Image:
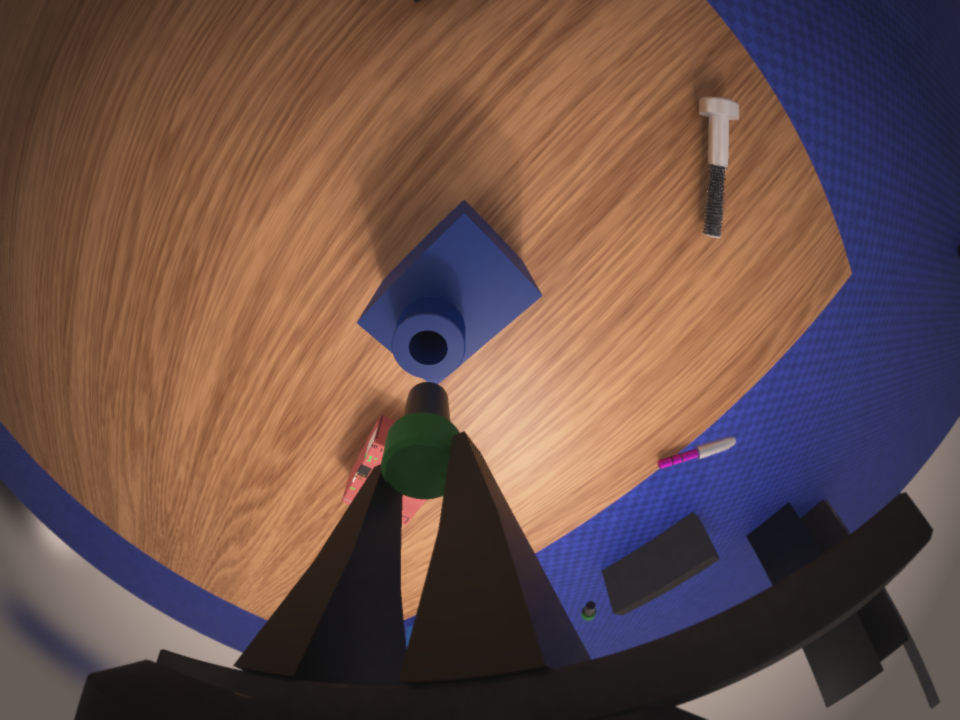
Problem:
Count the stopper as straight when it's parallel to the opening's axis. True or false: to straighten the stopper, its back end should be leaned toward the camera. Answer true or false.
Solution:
false

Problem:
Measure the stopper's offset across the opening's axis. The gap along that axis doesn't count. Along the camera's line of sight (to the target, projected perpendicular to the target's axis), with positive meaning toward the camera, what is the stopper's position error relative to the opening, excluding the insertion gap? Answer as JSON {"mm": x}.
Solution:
{"mm": -2.6}

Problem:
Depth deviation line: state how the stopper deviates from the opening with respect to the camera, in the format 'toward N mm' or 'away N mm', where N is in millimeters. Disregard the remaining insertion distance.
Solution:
away 2.6 mm

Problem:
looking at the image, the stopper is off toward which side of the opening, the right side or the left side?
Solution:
the right side
